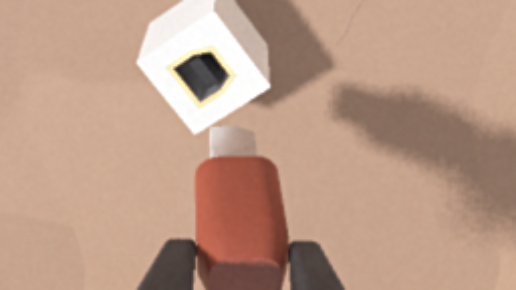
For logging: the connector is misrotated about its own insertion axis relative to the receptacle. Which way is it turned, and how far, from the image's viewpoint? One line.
clockwise 36.1 degrees
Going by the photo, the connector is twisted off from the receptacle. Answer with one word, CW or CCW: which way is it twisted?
CW
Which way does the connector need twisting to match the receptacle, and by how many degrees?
Counterclockwise, 36.1°
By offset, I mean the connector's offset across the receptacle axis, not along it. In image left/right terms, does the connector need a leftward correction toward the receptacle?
Yes
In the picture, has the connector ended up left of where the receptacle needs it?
No
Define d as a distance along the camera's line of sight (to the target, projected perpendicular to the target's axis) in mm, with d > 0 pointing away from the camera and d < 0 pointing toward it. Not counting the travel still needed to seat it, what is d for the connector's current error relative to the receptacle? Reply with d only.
7
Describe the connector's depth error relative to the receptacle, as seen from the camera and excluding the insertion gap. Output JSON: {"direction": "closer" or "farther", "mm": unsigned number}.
{"direction": "farther", "mm": 7}
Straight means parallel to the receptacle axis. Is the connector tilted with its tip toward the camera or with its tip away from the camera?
It's tilted 6.1° with its tip toward the camera.
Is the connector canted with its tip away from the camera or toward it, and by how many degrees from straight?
Tip toward the camera, 6.1°
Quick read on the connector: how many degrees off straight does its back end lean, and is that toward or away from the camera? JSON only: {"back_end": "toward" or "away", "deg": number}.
{"back_end": "away", "deg": 6.1}
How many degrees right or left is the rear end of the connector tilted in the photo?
4.3° right.
